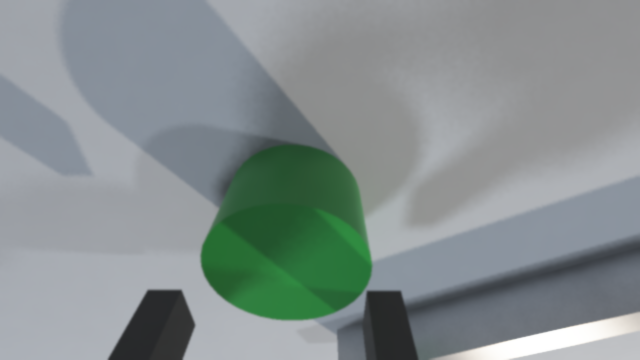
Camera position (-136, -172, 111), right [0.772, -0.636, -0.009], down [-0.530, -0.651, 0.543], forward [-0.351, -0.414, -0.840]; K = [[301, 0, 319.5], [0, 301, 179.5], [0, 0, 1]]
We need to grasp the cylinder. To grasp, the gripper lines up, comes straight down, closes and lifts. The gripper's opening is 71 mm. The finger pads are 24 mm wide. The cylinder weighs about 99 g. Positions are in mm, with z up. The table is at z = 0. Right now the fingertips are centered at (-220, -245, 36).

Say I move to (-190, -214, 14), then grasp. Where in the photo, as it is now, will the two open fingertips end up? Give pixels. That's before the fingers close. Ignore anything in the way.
(193, 189) and (374, 189)

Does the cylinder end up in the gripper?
Yes.

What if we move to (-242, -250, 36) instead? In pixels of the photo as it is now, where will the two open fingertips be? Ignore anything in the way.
(166, 331) and (328, 332)

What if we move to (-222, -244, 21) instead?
(196, 276) and (354, 277)
